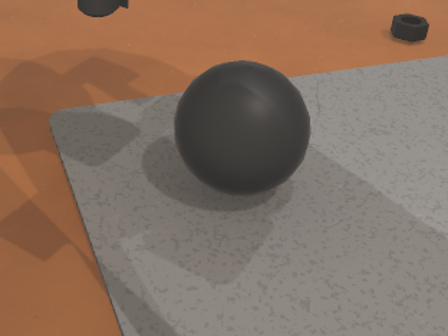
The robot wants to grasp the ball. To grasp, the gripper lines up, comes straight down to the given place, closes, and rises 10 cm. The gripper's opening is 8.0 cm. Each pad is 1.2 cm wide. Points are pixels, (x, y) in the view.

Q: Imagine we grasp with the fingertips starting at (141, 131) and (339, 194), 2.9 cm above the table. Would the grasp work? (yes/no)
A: no
